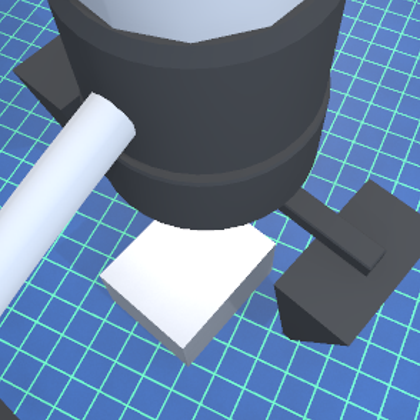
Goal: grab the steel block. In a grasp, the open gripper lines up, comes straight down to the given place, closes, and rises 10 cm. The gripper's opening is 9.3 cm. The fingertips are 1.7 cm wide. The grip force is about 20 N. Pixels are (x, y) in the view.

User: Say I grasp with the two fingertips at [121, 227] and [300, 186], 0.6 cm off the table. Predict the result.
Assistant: It slips out as the fingers close.
